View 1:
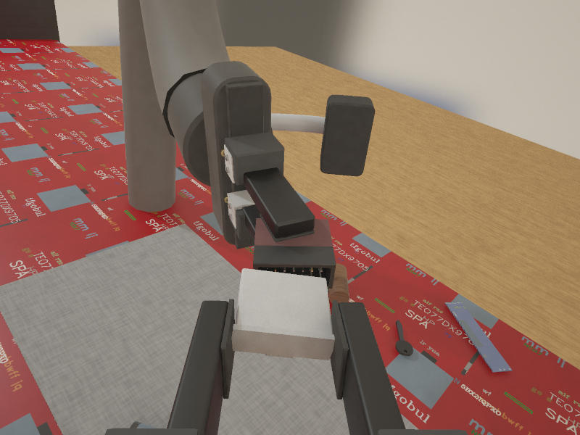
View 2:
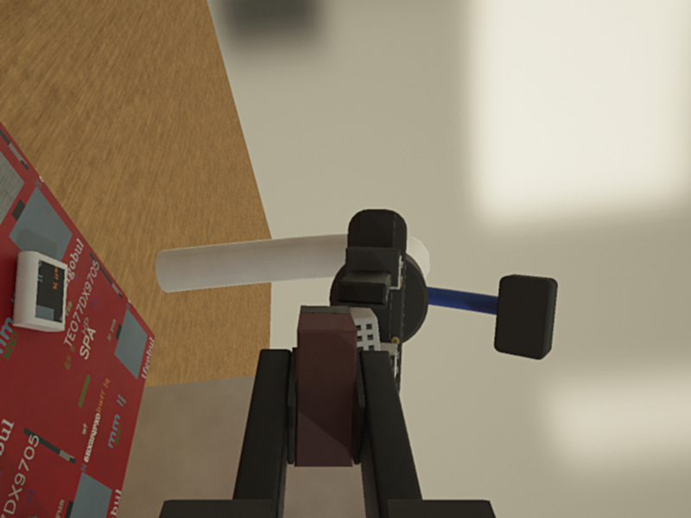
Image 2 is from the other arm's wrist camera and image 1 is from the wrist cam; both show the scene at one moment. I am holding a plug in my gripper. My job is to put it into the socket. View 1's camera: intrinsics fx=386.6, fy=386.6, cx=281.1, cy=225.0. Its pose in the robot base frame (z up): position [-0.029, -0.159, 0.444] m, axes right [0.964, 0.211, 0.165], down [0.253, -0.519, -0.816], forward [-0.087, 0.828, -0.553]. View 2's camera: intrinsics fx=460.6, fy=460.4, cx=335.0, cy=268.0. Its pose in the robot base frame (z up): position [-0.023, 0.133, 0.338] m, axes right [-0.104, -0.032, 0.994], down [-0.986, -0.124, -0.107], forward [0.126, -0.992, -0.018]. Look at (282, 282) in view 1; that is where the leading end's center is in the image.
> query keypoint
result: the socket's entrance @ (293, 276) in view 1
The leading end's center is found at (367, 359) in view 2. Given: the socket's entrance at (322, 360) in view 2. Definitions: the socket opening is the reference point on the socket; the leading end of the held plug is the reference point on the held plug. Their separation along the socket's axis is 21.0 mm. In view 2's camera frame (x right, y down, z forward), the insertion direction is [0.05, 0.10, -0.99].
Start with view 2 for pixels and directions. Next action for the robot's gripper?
Turn the plug 8 deg anticlockwise, as seen from its tail end. Shift the plug 15.5 mm to the left and 10.2 mm nearer to the camera. Then push it straight in.
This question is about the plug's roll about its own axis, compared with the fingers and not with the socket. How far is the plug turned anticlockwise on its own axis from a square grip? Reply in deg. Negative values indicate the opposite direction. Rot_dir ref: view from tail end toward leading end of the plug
-8
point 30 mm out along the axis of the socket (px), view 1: (296, 330)
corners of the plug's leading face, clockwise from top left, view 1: (242, 267), (326, 277), (320, 296), (239, 287)
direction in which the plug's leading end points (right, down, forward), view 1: [0.00, -0.61, 0.79]
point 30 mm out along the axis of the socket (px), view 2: (321, 337)
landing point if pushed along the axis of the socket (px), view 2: (374, 378)
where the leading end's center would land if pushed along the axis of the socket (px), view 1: (282, 247)
